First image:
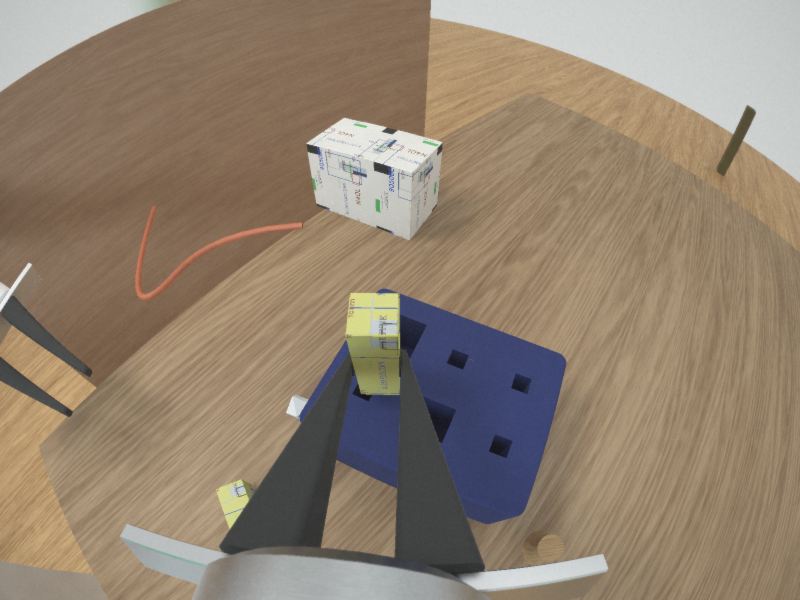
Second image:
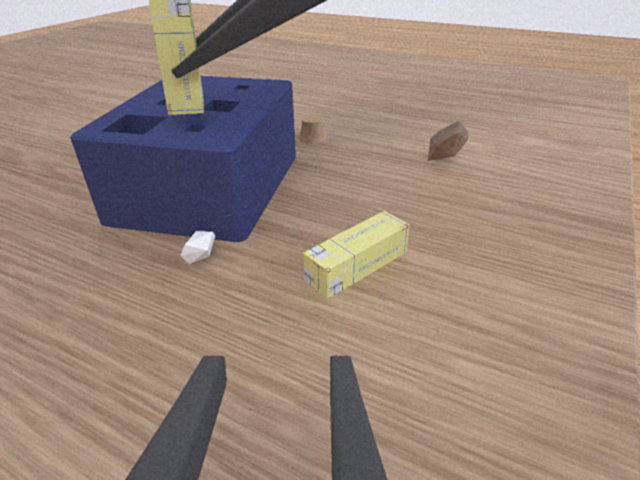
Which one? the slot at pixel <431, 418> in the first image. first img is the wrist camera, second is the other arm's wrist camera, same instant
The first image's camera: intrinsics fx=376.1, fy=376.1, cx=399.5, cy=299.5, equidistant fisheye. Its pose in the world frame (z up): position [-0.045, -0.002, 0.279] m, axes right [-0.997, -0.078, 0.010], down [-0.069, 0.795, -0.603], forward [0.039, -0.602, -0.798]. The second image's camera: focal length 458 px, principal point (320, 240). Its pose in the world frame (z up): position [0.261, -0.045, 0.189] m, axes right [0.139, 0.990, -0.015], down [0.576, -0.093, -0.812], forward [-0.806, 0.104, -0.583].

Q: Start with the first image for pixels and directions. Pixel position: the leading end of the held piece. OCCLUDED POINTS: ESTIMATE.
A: (381, 377)
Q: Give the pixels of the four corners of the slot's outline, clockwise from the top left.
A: (421, 395), (456, 409), (442, 443), (405, 428)
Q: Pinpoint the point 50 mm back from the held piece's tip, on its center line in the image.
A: (375, 332)
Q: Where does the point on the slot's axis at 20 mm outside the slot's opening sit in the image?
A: (434, 406)
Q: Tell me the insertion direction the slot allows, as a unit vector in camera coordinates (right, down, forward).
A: [-0.01, 0.60, 0.80]
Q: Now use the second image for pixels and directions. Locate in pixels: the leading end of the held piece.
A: (186, 108)
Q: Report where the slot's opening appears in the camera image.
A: (220, 105)
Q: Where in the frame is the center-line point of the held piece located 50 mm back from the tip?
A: (173, 21)
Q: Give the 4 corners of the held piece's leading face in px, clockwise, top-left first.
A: (171, 103), (203, 102), (202, 113), (169, 114)
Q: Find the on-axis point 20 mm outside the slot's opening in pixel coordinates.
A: (216, 76)
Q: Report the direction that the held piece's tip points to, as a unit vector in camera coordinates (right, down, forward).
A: [-0.02, 0.81, 0.59]
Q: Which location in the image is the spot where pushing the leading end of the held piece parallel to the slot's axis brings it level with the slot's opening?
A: (189, 123)
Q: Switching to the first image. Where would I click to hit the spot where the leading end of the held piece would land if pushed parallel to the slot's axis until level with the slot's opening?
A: (381, 384)
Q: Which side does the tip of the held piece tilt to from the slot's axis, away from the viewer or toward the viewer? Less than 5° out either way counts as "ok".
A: ok
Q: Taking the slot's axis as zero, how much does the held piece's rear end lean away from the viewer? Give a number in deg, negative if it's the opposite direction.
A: -2.2
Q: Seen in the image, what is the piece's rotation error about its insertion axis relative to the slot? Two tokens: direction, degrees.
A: anticlockwise 23.7
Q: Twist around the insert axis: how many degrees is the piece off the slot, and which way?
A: 23.7°, counterclockwise
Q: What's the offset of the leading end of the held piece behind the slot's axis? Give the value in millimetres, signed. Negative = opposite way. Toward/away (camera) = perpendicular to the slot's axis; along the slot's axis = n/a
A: 19.0
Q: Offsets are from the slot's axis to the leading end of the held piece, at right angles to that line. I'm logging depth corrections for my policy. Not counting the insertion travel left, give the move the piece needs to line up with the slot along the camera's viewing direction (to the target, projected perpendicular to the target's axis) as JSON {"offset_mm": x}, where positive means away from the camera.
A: {"offset_mm": -19.0}
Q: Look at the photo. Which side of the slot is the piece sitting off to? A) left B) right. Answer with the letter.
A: A
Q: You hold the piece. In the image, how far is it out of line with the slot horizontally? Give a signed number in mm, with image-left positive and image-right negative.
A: +29.4 mm
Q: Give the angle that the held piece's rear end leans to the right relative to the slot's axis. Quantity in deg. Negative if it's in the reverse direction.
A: -0.8
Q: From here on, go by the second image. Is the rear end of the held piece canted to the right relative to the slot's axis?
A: Yes
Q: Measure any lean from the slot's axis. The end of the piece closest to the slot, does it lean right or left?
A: It leans left.
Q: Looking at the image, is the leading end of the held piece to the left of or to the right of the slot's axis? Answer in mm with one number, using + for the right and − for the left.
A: -22.1
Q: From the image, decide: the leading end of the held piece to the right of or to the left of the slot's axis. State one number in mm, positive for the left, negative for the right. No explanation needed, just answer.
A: 22.1
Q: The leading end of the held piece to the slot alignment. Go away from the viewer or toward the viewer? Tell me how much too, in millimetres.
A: Away, 27.2 mm
